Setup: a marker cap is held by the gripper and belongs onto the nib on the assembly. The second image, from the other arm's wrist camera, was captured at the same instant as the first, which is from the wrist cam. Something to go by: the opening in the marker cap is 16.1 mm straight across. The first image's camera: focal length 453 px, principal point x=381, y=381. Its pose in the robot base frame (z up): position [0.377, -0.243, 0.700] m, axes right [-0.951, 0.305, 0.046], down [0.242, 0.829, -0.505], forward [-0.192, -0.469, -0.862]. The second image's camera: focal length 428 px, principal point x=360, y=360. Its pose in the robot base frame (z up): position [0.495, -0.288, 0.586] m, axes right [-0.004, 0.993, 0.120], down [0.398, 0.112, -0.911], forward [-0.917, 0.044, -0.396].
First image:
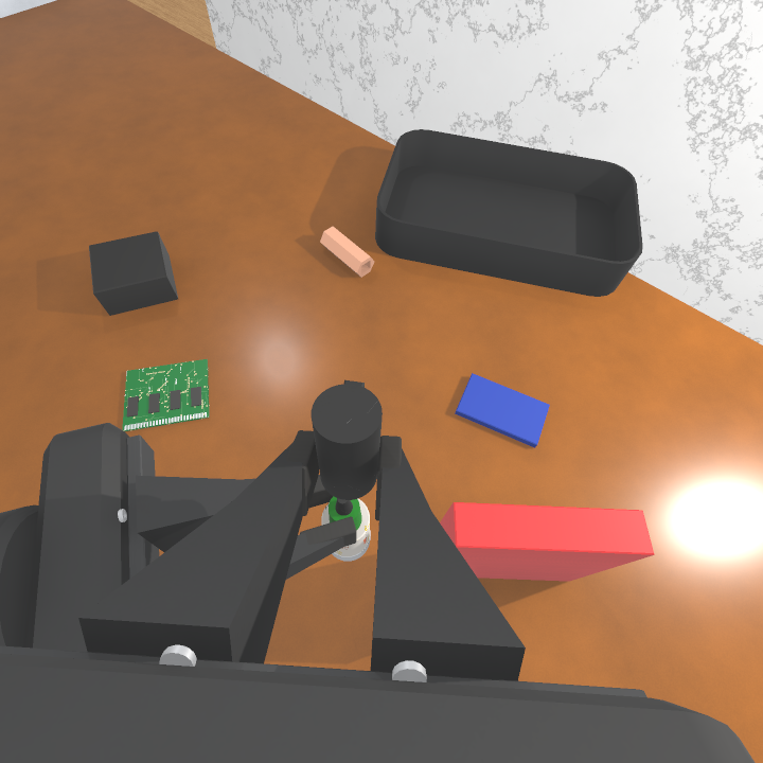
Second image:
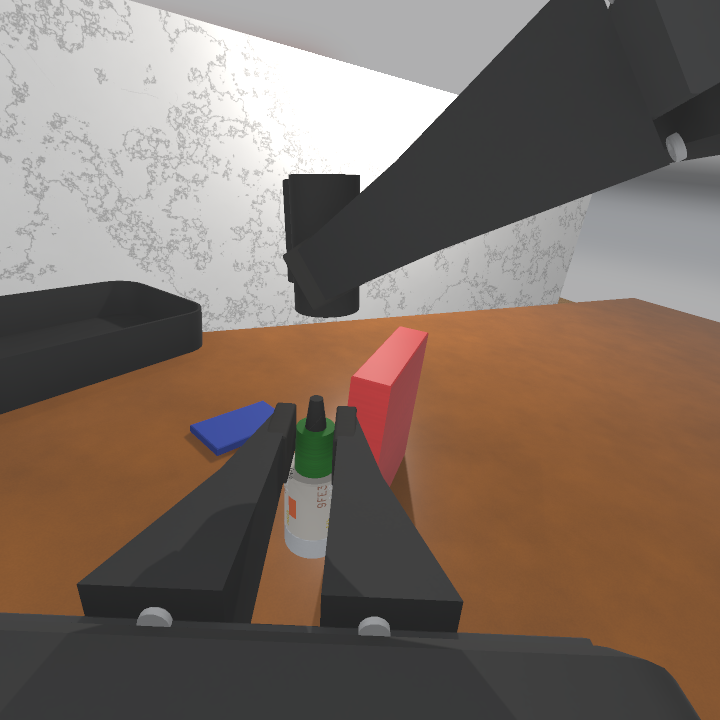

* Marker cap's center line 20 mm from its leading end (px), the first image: x=348, y=445
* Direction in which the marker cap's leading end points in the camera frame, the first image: [-0.04, 0.60, 0.80]
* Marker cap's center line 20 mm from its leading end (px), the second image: x=325, y=243
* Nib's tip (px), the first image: x=342, y=498

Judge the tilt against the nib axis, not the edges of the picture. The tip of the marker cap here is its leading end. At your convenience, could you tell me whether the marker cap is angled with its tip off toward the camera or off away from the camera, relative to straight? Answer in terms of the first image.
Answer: Toward

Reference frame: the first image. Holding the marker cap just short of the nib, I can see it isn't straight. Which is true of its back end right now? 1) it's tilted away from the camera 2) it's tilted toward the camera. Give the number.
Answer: 1
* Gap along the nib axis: 30.4 mm
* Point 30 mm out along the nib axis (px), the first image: x=338, y=469

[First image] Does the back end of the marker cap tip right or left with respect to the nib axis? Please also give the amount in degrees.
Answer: 1.5° right

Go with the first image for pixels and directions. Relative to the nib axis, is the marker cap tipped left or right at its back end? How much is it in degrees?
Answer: 1.5° right
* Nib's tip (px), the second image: x=316, y=398
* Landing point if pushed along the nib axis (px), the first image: x=351, y=501

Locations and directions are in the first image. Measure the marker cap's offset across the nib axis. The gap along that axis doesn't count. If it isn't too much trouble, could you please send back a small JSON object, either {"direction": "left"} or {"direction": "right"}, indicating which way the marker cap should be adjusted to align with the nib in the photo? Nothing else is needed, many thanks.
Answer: {"direction": "left"}

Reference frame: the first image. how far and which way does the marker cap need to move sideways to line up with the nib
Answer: 3.5 mm left

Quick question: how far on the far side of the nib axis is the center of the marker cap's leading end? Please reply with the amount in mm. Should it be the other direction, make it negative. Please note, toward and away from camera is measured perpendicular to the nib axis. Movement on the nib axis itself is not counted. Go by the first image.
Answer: -2.1

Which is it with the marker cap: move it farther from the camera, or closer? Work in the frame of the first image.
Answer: Move it farther from the camera, 2.1 mm.
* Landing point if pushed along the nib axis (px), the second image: x=324, y=394
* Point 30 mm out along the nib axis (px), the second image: x=318, y=312
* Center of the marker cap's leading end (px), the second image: x=327, y=309
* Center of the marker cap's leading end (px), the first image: x=349, y=473
